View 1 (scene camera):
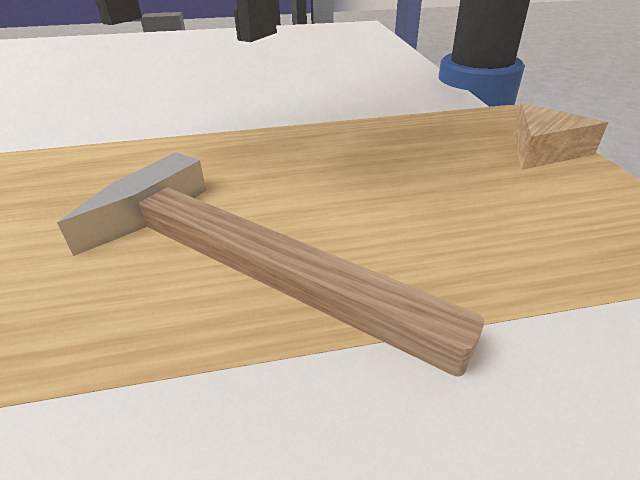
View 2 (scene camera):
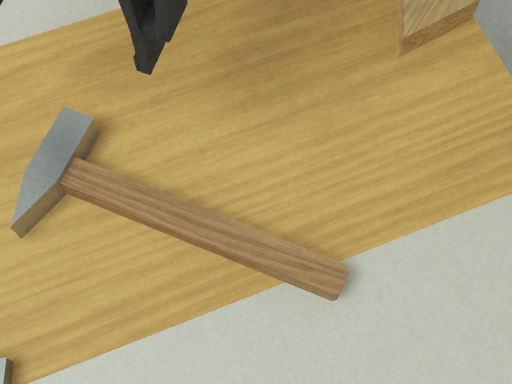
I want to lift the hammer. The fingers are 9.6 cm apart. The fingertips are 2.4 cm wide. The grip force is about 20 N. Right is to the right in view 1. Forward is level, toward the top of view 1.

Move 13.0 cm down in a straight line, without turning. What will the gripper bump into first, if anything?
The table
